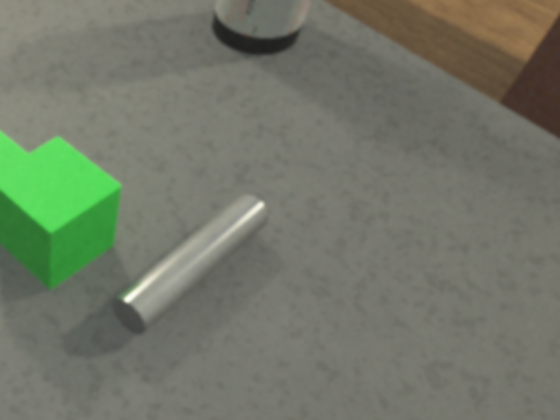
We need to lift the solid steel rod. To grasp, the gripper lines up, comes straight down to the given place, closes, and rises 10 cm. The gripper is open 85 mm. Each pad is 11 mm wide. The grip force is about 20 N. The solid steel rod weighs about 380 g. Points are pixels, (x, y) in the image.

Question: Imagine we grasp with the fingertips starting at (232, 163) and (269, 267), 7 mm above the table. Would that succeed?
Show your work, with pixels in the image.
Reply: Way in: clear.
The fingers overlap it by 16 mm from their tips.
They meet a corner or a slope.
That's too steep for friction to hold.
Answer: No
